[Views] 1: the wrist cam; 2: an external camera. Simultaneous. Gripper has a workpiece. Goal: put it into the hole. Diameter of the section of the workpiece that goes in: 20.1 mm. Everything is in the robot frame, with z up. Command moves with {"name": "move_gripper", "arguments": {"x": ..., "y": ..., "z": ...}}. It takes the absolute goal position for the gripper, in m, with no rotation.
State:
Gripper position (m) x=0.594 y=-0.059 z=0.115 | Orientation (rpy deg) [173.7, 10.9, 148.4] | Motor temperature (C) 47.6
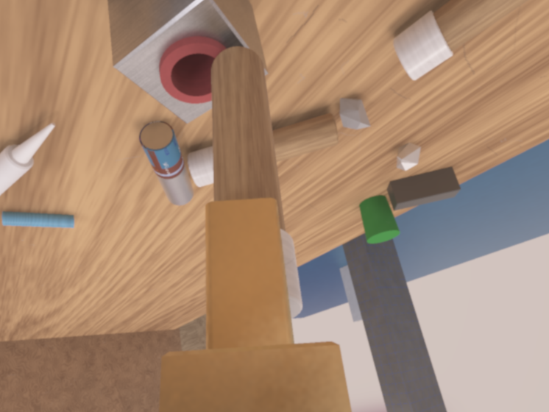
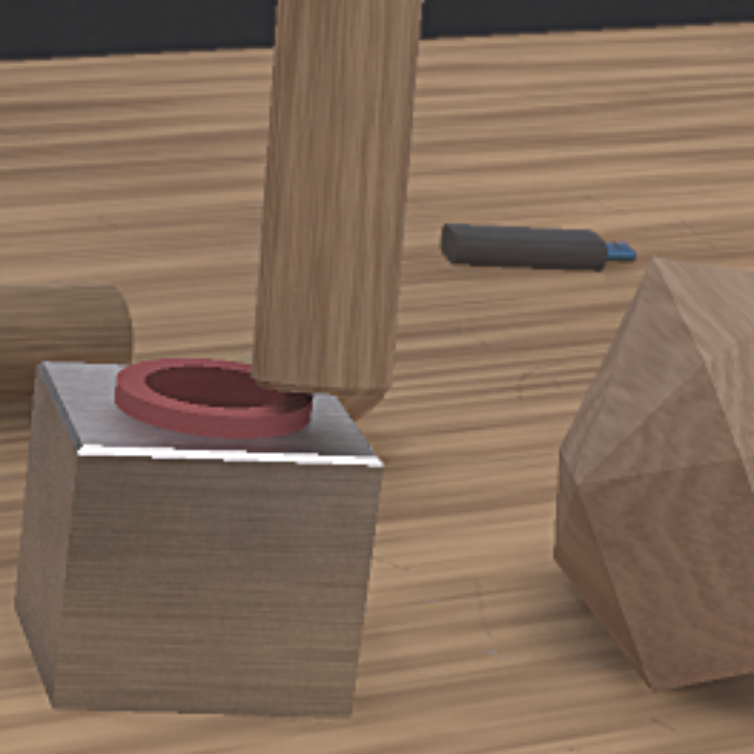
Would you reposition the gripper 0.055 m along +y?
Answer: {"name": "move_gripper", "arguments": {"x": 0.594, "y": -0.004, "z": 0.115}}
